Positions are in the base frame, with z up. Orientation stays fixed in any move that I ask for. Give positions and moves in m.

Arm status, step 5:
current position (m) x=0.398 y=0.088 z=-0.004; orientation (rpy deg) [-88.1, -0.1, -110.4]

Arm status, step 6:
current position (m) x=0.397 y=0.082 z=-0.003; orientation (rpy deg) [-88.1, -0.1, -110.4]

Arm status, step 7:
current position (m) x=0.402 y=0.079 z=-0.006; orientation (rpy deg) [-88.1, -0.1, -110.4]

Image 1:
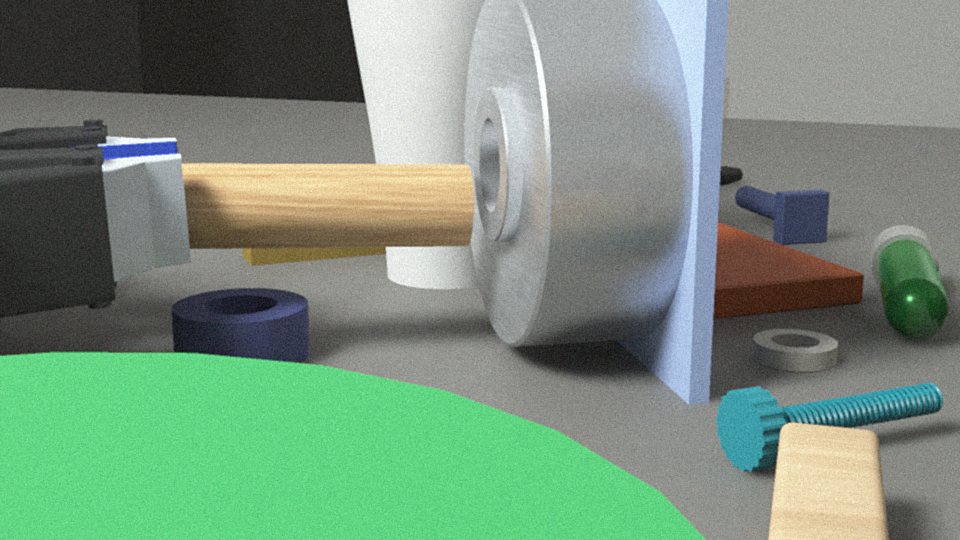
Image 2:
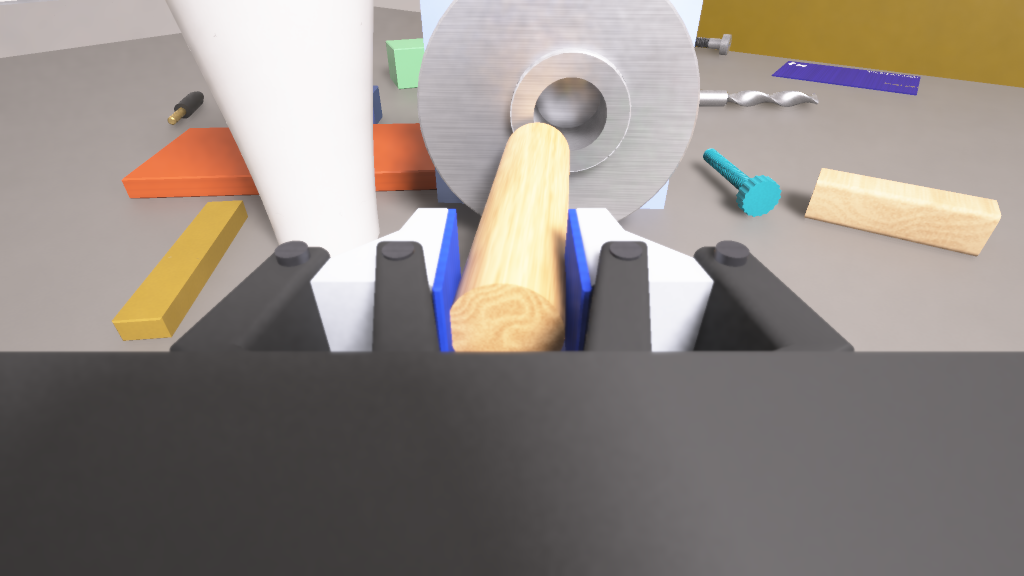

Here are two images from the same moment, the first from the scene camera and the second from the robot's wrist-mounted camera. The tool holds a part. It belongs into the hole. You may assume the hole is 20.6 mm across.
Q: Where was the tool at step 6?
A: x=0.397 y=0.082 z=-0.003
